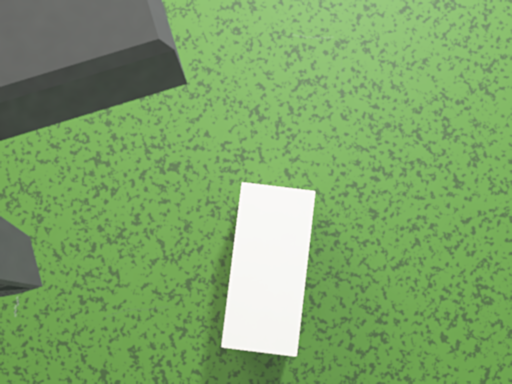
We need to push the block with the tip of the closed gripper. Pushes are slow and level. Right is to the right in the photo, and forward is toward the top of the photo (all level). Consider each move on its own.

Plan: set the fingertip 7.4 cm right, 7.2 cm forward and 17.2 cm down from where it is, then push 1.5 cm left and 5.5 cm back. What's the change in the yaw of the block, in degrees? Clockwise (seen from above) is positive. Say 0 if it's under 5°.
0

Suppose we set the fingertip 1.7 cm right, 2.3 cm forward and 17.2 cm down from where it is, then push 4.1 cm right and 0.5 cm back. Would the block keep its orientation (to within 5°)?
No

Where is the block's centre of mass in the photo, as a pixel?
(267, 267)

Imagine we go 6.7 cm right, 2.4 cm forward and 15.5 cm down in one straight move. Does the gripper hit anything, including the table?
Yes.

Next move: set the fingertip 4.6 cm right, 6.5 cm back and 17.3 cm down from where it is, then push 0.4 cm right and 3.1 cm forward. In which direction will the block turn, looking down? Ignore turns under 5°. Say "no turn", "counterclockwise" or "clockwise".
no turn

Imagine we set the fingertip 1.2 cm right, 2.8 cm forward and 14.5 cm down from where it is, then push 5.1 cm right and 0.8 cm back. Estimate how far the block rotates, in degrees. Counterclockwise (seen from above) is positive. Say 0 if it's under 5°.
-34

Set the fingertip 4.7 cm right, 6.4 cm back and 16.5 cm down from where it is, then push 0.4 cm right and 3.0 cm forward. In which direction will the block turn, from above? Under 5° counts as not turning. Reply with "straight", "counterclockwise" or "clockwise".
straight

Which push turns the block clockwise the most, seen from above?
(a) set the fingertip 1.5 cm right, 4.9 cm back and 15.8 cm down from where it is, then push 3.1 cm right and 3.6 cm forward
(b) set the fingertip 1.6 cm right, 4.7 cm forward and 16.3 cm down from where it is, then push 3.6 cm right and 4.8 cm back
(b)

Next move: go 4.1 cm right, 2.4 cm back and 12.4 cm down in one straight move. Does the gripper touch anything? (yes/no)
no

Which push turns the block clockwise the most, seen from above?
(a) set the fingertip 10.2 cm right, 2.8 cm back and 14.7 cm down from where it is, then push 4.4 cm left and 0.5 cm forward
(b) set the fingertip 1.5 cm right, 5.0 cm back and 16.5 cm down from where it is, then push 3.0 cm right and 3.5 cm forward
(a)
